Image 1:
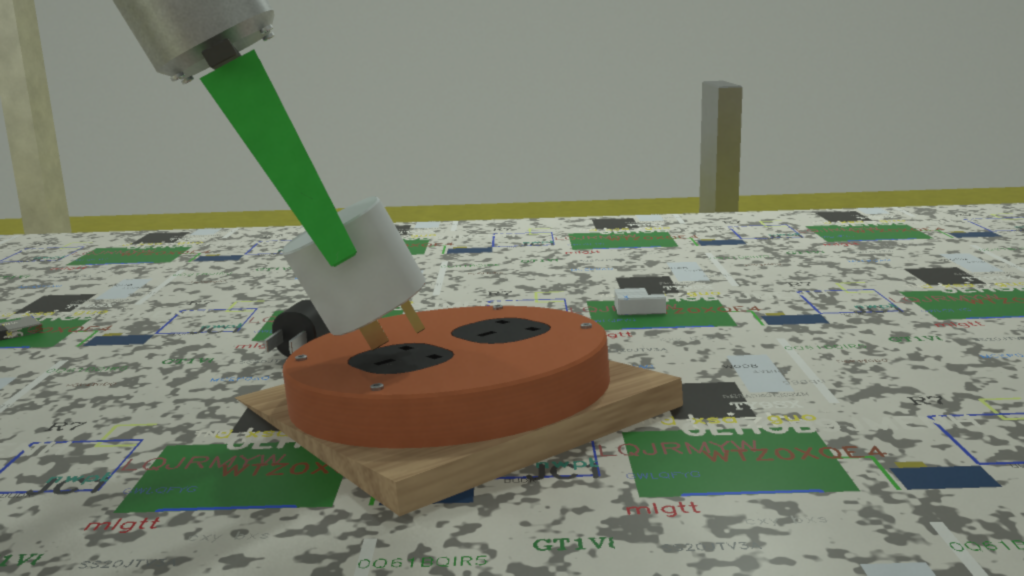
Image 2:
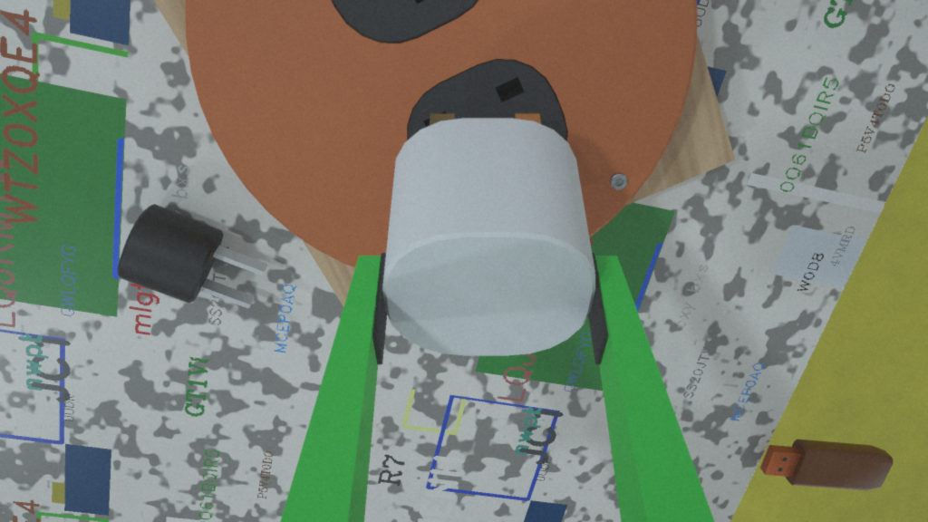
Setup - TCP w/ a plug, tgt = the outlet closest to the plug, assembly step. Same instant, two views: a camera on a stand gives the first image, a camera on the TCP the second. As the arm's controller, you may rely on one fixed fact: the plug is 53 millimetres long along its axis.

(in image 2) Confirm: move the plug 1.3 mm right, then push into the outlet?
Not yet. Swing the plug's back end 3° right and 23° to the near side, pivoting on its tip. Turn it 25° counterclockwise, as seen from its back end. Then make that move, and guide it straight in.
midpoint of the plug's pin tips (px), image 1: (396, 335)
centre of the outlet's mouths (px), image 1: (400, 357)
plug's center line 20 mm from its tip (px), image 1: (372, 294)
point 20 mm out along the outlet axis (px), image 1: (395, 310)
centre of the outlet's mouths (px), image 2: (487, 137)
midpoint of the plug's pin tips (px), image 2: (483, 147)
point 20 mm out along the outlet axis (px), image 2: (490, 157)
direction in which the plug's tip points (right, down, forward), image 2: [0.00, -0.75, 0.66]
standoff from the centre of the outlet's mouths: 9.0 mm
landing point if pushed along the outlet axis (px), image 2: (482, 138)
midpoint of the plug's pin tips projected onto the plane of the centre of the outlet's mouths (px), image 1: (399, 357)
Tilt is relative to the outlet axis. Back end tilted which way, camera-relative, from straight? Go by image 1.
Toward the camera.
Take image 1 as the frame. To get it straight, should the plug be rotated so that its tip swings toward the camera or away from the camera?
Toward the camera
